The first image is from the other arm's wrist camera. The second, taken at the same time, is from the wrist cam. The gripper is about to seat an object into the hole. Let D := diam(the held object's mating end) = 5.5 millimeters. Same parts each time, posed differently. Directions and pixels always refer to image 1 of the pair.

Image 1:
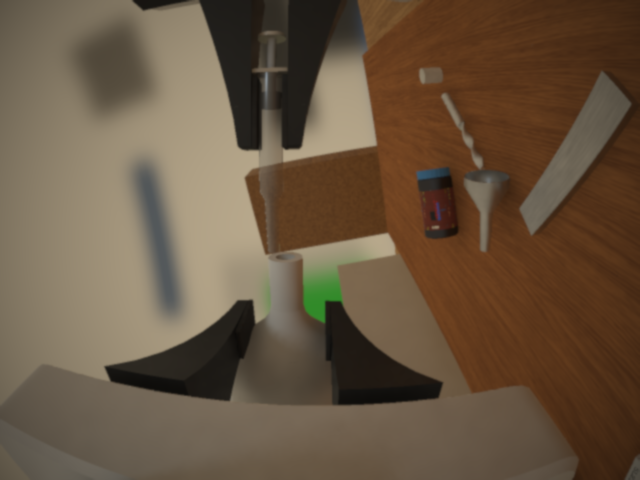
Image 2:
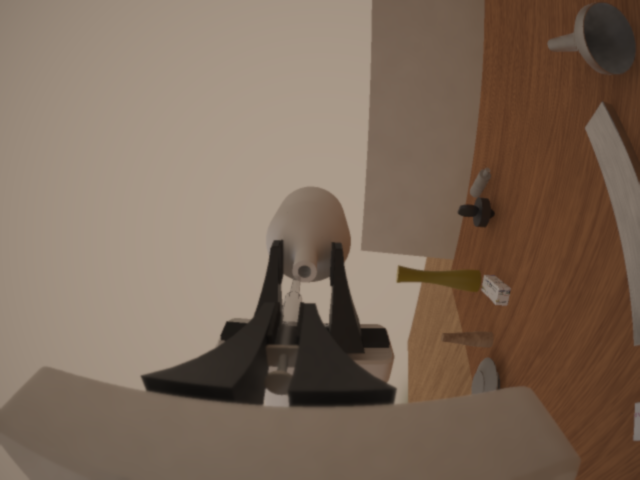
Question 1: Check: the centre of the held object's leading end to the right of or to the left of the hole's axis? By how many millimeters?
left, 4.6 mm
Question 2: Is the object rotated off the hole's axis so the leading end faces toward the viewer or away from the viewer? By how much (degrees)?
0°
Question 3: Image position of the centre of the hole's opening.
(285, 256)

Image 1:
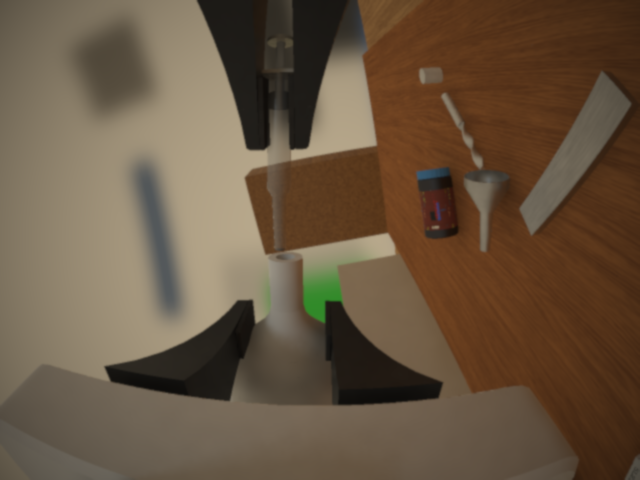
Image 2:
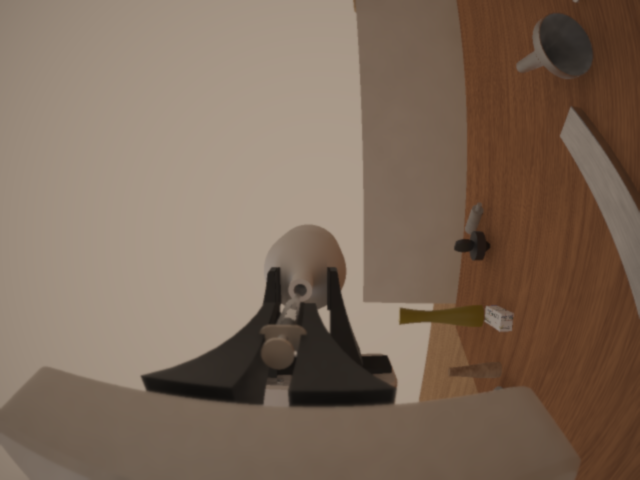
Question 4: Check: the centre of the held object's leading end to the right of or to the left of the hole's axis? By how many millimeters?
left, 2.0 mm
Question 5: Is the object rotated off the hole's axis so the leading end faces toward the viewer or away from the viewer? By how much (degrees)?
toward, 4°
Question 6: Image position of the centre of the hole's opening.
(285, 256)

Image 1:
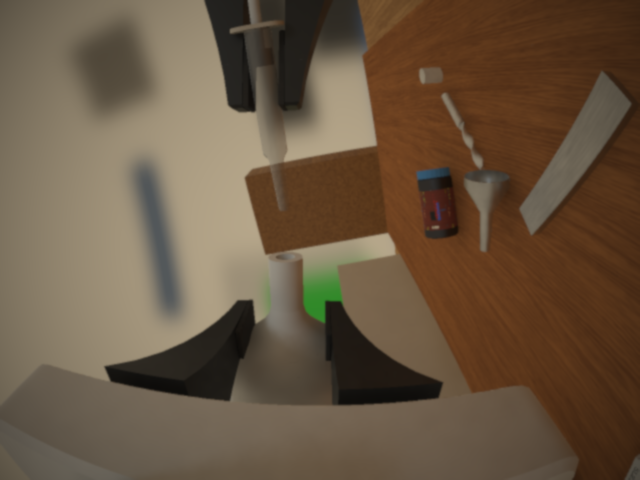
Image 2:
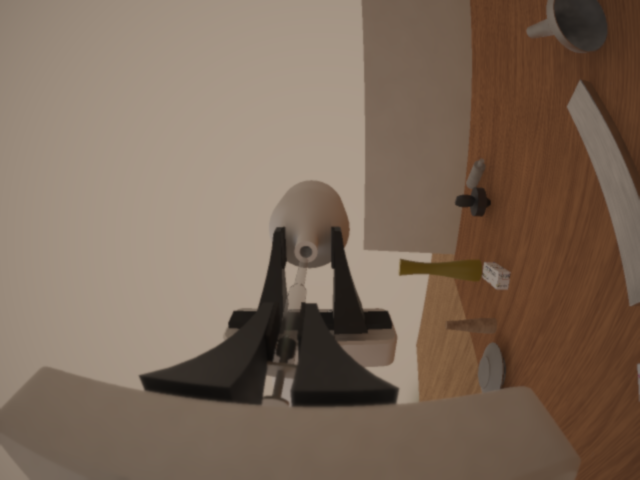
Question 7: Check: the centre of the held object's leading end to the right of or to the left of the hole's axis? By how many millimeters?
right, 0.3 mm
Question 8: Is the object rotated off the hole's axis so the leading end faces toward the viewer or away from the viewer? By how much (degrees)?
away, 19°
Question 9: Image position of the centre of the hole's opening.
(285, 256)

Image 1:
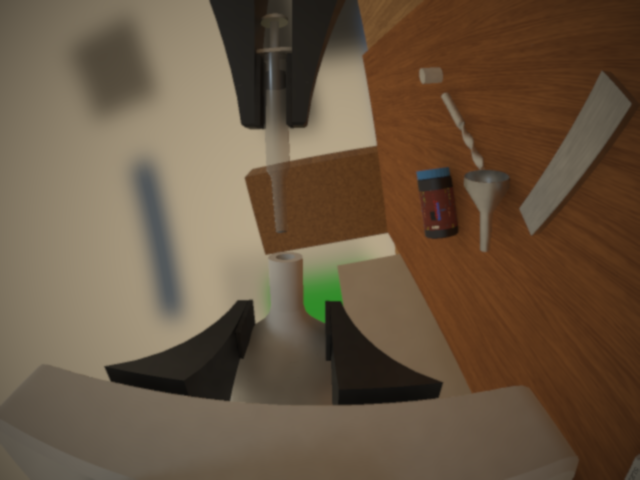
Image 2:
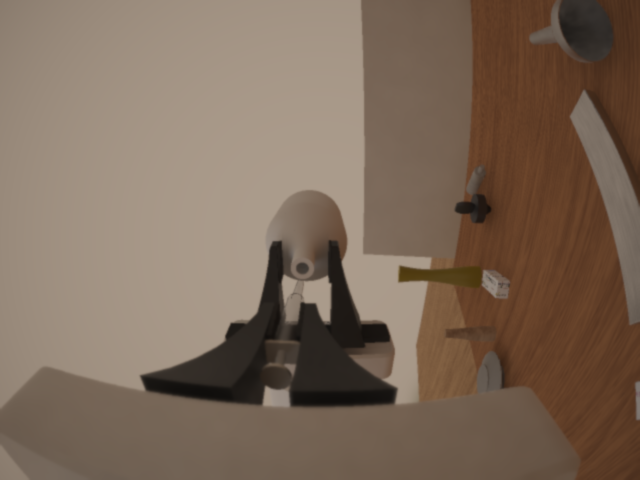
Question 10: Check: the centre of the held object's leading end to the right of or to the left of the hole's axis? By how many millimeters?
left, 1.1 mm
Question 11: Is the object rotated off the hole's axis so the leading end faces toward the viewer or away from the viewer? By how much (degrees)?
toward, 2°
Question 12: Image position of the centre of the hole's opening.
(285, 256)

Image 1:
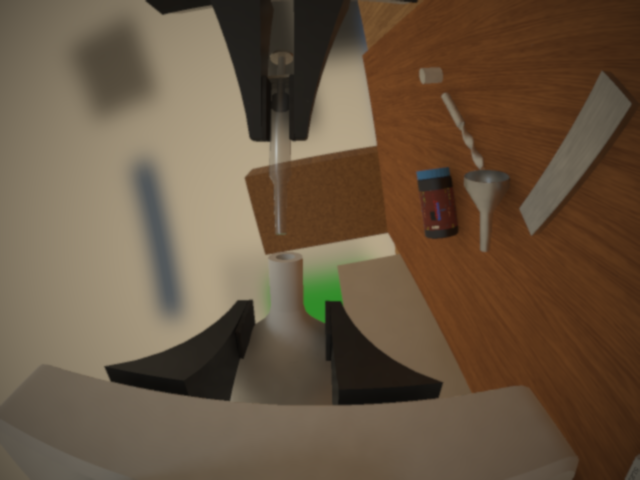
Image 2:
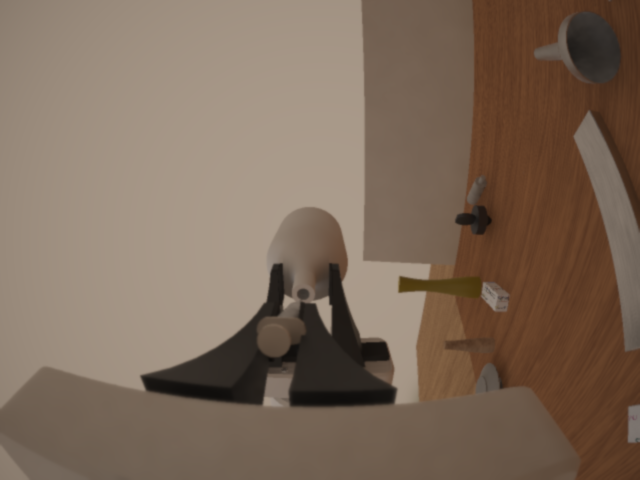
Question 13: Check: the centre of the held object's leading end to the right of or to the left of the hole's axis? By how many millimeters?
left, 1.5 mm
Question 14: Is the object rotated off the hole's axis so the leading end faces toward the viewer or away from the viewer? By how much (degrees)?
toward, 20°
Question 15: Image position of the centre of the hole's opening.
(285, 256)
